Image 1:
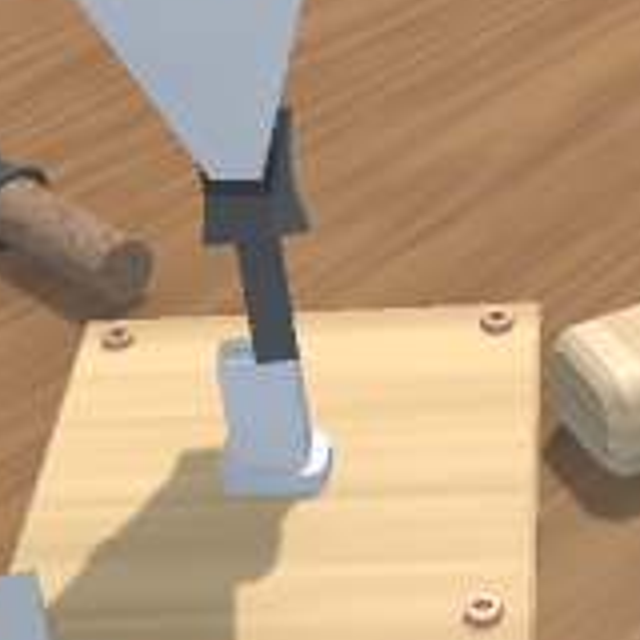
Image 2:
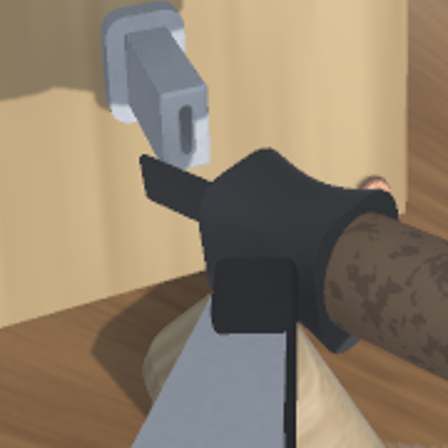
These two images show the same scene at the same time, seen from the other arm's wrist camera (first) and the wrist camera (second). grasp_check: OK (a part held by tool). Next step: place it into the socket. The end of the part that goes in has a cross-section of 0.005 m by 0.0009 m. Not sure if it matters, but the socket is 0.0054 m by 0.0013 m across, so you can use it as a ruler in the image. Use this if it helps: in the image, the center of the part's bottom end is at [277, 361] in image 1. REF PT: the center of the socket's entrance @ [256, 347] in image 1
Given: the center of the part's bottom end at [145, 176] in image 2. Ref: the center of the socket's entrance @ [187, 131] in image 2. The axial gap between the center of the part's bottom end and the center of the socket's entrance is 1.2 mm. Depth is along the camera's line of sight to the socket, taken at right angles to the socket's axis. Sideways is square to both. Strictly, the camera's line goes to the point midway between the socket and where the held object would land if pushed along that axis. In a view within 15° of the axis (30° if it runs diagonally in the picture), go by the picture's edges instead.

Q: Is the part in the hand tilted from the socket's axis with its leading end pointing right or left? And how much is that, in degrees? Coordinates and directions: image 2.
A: Left, 25 degrees
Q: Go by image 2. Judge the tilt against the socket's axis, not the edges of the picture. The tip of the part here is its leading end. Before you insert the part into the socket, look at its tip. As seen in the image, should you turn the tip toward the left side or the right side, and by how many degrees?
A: The right side, 25 degrees
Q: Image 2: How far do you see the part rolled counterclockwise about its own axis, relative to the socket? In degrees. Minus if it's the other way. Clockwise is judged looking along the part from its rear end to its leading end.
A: 5
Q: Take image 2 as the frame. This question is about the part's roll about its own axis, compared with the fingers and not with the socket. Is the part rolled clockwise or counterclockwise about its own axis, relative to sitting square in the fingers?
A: Counterclockwise
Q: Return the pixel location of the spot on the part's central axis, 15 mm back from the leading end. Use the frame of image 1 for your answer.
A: [256, 229]
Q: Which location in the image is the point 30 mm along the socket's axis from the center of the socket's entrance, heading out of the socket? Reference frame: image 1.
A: [217, 114]
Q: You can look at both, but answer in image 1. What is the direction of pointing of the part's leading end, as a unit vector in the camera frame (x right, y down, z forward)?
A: [0.15, 0.96, 0.22]
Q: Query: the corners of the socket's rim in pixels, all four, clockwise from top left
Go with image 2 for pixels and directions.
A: [179, 108], [191, 106], [194, 153], [182, 156]
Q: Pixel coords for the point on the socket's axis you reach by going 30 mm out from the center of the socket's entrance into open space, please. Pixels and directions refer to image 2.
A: [300, 318]
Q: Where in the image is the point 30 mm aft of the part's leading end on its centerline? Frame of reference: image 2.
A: [383, 280]
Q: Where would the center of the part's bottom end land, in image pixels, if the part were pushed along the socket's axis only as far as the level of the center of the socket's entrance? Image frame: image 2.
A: [142, 169]
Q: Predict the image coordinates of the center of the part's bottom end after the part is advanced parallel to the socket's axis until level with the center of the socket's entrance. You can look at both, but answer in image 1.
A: [278, 370]
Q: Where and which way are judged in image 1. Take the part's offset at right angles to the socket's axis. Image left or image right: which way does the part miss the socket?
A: Image right
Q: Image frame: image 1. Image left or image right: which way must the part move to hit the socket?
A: Image left
